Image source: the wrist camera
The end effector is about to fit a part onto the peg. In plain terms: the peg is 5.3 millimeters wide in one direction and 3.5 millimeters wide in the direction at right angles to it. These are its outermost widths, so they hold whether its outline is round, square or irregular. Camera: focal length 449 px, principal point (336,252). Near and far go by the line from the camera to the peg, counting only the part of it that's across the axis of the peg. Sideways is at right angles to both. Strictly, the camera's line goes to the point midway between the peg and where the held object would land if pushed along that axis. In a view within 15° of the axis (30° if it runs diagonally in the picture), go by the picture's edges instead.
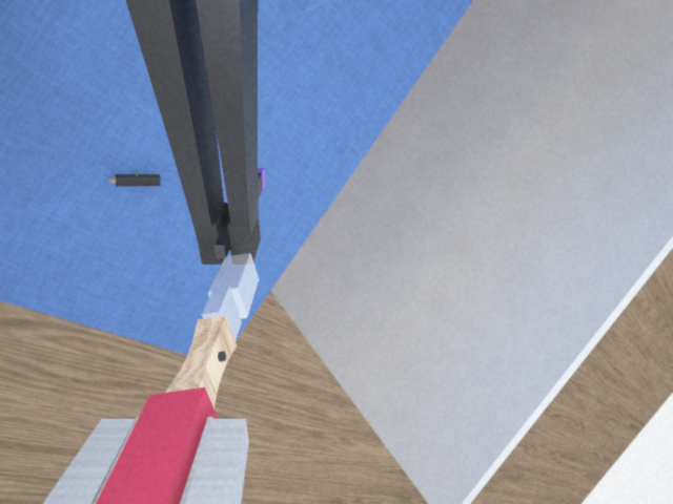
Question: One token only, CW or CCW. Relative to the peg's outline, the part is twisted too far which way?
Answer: CCW

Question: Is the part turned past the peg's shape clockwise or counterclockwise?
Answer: counterclockwise

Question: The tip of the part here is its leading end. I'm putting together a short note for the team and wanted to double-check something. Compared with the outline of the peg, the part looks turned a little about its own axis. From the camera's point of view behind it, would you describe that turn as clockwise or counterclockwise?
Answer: Counterclockwise

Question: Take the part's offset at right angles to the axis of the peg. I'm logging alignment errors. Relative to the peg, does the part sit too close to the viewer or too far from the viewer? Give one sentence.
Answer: It sits too far from the viewer.

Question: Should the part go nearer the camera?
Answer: Yes

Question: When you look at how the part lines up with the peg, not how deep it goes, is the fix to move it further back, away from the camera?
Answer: No

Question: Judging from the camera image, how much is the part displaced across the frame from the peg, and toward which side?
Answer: 9.4 mm toward the right

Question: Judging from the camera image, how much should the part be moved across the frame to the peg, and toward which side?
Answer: 9.4 mm toward the left

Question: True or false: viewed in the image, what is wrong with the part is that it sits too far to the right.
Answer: True

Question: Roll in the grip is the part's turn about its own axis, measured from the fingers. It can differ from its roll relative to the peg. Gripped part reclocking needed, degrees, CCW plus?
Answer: -10°

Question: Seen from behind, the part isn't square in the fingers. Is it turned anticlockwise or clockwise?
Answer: anticlockwise
